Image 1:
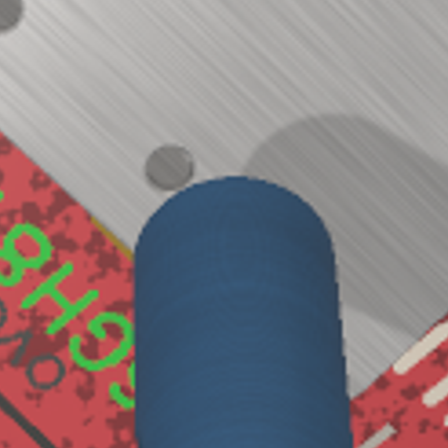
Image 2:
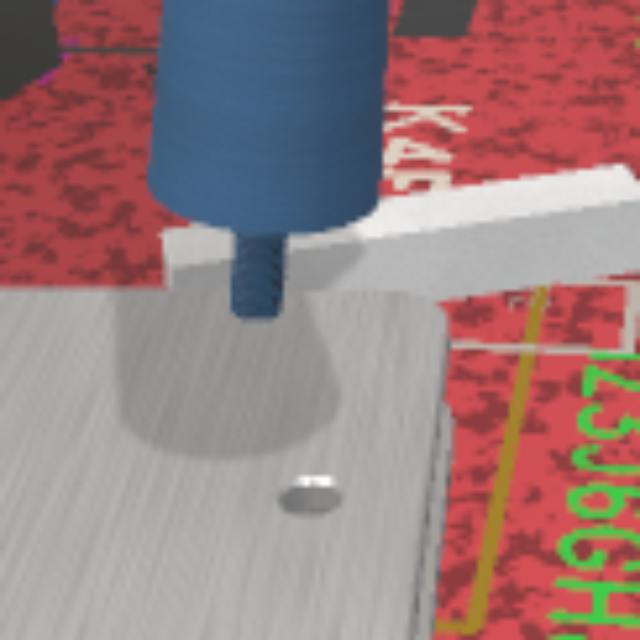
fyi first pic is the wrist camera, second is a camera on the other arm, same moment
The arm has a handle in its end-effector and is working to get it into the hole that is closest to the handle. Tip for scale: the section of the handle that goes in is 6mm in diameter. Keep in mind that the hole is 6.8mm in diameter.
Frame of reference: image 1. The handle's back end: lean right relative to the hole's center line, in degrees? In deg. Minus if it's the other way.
-4

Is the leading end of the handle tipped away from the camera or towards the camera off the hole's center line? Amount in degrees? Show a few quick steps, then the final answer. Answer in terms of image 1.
Leading end at [230, 214]
30 mm back along its center line: [237, 332]
If it were straight, that would be at [250, 300]
The difference has a component of 30.6 px away from the camera
At about 8.05 px/mm, that's 30.6 / 8.05 = 3.8 mm
Its back end leans asin(3.8 / 30) = 7° that way, so its leading end points towards the camera
So: towards, 7°

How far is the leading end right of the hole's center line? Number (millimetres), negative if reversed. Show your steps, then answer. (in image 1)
Leading end at [230, 214], hole at [170, 170]
Gap along the axis ≈ 21.1 mm
Pushed straight in, it lands at [220, 167]
Its miss has a component of 49.6 px right
Scale that way ≈ 6.83 px/mm
Offset = 49.6 / 6.83 = 7.3 mm
So: 7.3
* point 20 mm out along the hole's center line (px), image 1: [175, 215]
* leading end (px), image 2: [255, 309]
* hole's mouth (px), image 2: [310, 496]
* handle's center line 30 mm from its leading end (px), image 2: [273, 52]
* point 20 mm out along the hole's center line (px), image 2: [298, 341]
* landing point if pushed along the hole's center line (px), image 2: [269, 470]

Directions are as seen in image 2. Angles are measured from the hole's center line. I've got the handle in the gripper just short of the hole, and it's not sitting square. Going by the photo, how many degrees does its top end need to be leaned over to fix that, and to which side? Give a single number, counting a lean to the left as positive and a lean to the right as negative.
8°

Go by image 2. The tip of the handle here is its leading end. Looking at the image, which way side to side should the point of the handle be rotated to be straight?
Right
